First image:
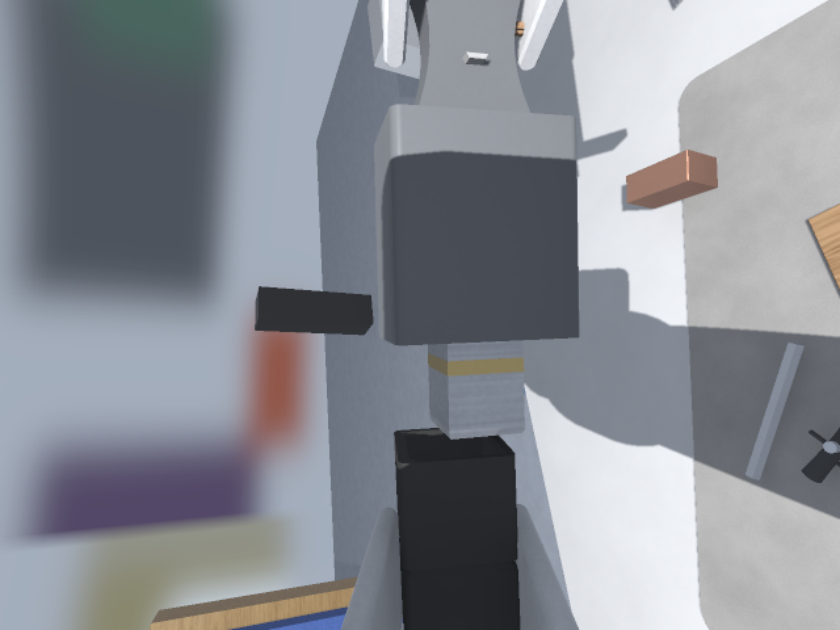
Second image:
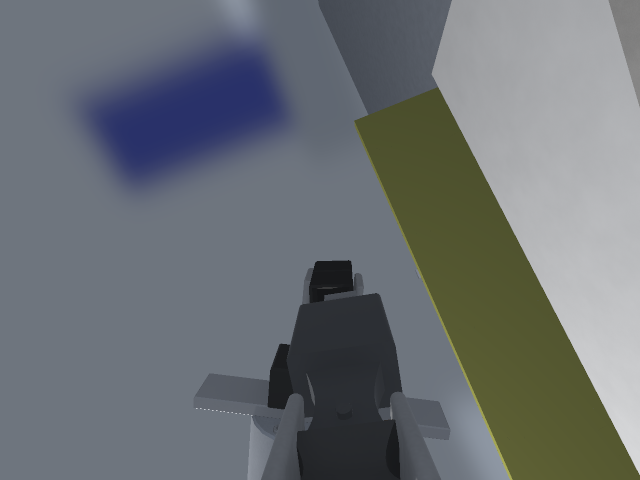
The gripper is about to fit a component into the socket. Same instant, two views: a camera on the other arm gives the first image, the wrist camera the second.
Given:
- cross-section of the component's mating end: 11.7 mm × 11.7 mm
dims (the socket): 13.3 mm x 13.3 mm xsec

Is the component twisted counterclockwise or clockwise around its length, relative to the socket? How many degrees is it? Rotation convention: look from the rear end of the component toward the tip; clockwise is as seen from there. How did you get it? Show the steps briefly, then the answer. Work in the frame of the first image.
Across its tip, its midline runs from (440, 429) to (507, 423)
Matched to the socket, that would run from (439, 428) to (508, 425)
So it's rolled about 7° counterclockwise
=> 7 deg counterclockwise
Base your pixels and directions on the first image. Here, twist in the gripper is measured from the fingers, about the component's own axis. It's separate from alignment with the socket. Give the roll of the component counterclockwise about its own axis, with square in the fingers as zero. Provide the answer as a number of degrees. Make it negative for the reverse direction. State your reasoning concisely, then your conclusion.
Across its tip, its midline runs from (440, 429) to (507, 423)
Square in the fingers, that would run from (439, 428) to (508, 425)
So it's rolled about 7° counterclockwise
=> 7
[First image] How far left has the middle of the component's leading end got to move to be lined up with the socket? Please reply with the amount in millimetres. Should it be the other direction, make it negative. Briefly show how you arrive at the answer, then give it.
Tip at (474, 426), socket at (449, 441)
Gap along the axis ≈ 2.0 mm
Pushed straight in, it lands at (475, 439)
Its miss has a component of 26.0 px right
Scale that way ≈ 6.36 px/mm
Offset = 26.0 / 6.36 = 4.1 mm
=> 4.1
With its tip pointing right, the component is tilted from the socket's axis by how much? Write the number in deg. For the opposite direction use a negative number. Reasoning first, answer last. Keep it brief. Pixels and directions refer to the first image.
Tip at (474, 426)
50 mm back along its center line: (467, 106)
If it were straight, that would be at (462, 105)
The difference has a component of 5.4 px right
At about 6.51 px/mm, that's 5.4 / 6.51 = 0.8 mm
Its rear end leans asin(0.8 / 50) = 1° that way, so its tip points left
=> -1
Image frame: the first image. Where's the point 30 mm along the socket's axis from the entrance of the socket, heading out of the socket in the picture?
(441, 250)
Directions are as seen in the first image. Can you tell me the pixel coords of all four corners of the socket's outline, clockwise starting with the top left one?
(404, 432), (481, 427), (501, 452), (410, 459)
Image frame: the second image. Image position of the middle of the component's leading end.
(342, 306)
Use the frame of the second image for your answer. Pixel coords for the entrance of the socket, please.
(331, 305)
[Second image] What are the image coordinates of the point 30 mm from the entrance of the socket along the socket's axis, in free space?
(328, 346)
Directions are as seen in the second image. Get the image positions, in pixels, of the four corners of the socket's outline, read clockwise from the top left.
(313, 289), (348, 288), (349, 320), (315, 321)
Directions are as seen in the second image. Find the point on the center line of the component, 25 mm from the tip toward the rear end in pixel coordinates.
(343, 339)
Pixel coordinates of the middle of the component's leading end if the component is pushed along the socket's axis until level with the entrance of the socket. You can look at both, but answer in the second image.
(342, 304)
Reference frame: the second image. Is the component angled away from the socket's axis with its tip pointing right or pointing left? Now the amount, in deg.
1 deg left
